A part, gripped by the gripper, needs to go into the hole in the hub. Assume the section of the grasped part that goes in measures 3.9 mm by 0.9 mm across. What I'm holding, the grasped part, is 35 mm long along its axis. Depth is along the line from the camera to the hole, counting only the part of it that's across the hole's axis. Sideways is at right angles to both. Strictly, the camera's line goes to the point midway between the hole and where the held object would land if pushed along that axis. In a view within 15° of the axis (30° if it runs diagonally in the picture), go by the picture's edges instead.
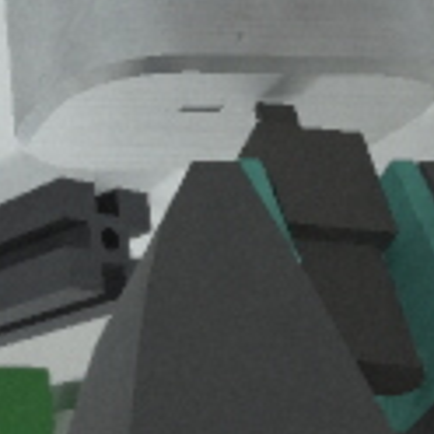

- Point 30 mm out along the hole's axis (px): (233, 381)
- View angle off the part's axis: 46 degrees

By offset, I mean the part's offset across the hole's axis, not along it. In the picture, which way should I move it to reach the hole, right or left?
left

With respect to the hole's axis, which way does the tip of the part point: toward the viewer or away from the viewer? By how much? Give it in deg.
24 degrees away

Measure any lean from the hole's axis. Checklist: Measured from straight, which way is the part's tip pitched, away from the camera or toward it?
The tip is pitched 24° away from the camera.

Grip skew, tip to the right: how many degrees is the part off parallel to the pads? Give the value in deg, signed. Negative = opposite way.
6
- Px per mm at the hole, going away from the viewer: 3.4
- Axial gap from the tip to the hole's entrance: 0.5 mm
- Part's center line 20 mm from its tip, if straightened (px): (298, 287)
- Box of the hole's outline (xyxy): [177, 106, 224, 112]
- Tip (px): (273, 106)

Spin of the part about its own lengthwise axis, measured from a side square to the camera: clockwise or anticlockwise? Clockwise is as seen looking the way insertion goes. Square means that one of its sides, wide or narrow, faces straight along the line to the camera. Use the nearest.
Clockwise

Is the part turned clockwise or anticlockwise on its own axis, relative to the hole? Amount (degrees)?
Hard to tell from this view: somewhere between 28 degrees clockwise and 12 degrees anticlockwise. I'd look again from closer, or from another side.

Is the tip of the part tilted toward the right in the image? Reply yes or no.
no

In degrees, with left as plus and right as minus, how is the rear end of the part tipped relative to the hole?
-5°
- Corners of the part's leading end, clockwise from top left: (256, 101), (294, 104), (290, 110), (253, 107)

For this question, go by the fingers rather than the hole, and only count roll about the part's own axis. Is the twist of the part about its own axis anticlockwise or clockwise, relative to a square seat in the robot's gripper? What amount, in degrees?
Unclear from this view: somewhere between 14 degrees clockwise and 26 degrees anticlockwise. I'd look again from closer, or from another side.
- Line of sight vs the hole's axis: 69 degrees
